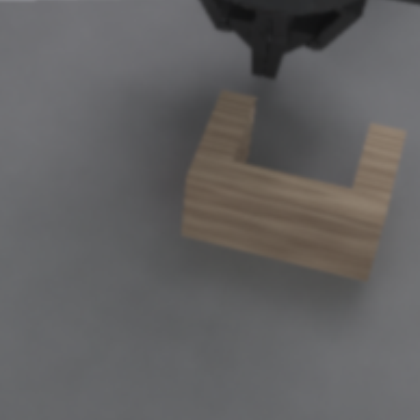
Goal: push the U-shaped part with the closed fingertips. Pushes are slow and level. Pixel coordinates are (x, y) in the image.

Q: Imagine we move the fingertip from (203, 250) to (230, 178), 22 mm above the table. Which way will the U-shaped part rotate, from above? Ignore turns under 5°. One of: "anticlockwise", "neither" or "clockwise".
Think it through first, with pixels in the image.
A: In the image, it goes mostly up.
The center of mass is at (289, 193). Projected to the push's height, it's at (291, 184).
The push's line passes left of the center of mass.
Pushing up, left of the center of mass, turns it clockwise.
Answer: clockwise
